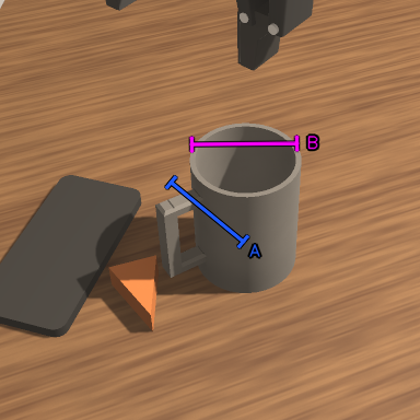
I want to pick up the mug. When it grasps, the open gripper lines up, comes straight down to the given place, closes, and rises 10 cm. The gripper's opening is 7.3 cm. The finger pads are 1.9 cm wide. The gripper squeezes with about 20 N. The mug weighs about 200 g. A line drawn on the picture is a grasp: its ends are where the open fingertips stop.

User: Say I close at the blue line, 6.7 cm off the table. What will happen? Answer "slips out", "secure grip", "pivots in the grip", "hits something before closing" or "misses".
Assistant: secure grip
